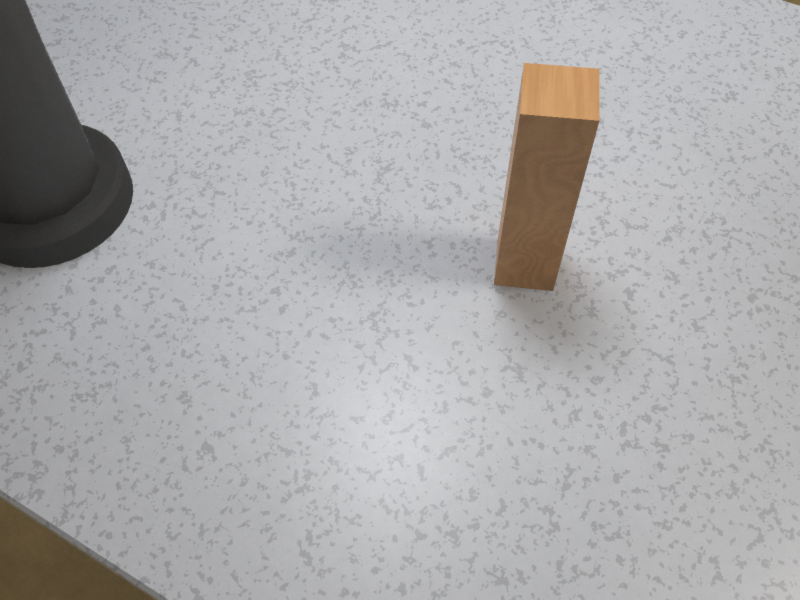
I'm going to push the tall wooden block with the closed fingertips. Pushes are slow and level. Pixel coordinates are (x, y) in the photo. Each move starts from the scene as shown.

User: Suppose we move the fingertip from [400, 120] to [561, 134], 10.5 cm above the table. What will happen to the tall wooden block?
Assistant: It starts to tip over.

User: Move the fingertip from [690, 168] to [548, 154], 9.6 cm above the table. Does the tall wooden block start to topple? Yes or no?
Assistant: Yes

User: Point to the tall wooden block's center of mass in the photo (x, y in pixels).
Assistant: [540, 189]
